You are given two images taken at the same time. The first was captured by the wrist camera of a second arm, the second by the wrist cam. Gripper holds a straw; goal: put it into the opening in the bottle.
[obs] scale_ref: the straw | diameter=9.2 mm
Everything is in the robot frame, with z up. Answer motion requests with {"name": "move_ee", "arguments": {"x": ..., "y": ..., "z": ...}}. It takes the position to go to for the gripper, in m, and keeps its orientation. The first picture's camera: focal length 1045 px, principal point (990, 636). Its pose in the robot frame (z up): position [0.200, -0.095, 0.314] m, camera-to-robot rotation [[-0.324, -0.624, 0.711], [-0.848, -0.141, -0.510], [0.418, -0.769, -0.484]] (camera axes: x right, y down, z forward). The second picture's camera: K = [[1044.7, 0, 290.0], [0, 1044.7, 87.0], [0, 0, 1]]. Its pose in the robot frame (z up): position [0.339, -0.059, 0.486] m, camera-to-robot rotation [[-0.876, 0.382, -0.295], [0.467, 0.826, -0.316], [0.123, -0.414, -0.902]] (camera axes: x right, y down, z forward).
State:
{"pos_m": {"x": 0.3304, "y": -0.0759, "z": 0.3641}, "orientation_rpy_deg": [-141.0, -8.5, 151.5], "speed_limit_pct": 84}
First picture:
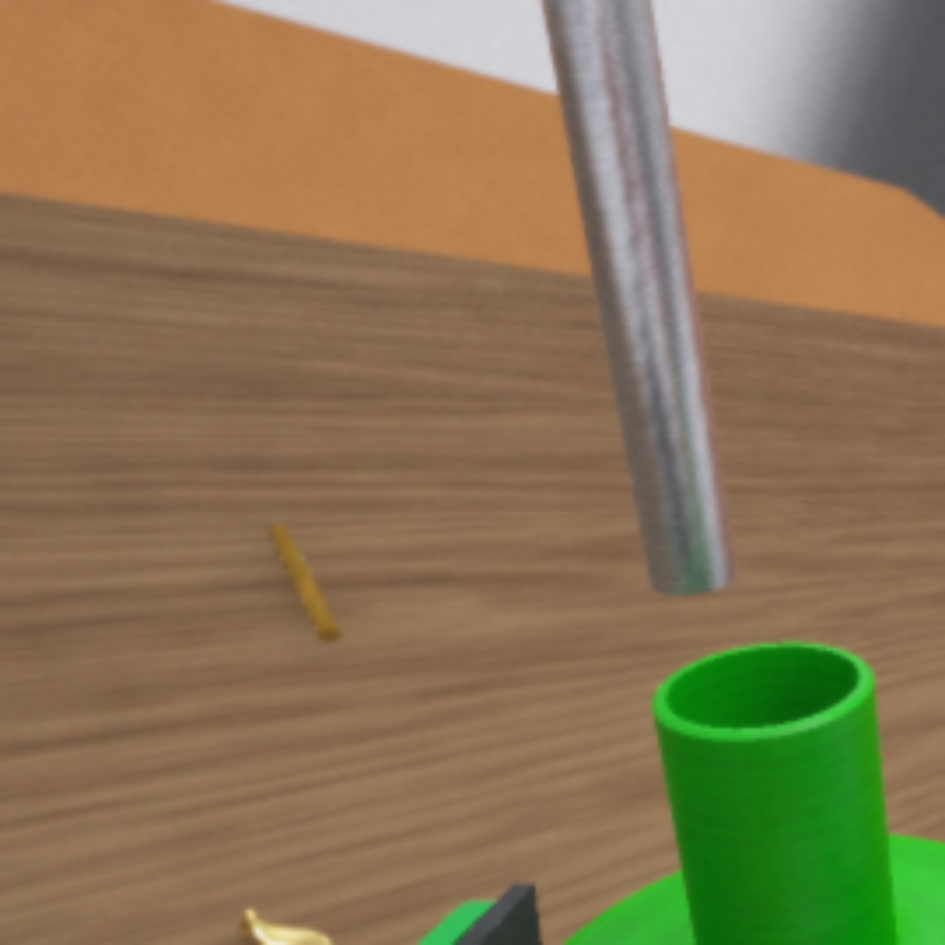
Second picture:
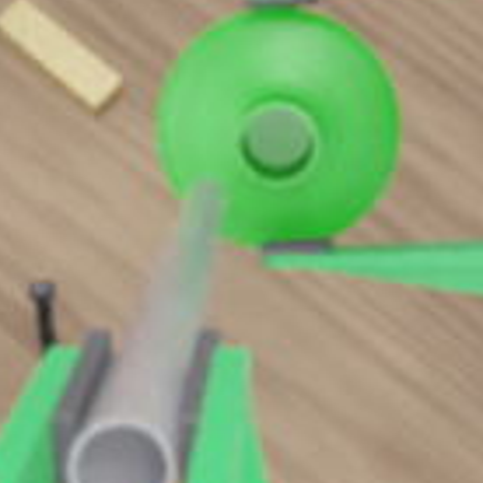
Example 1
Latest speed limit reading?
84%
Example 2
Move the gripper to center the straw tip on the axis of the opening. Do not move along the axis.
{"name": "move_ee", "arguments": {"x": 0.3117, "y": -0.0775, "z": 0.3713}}
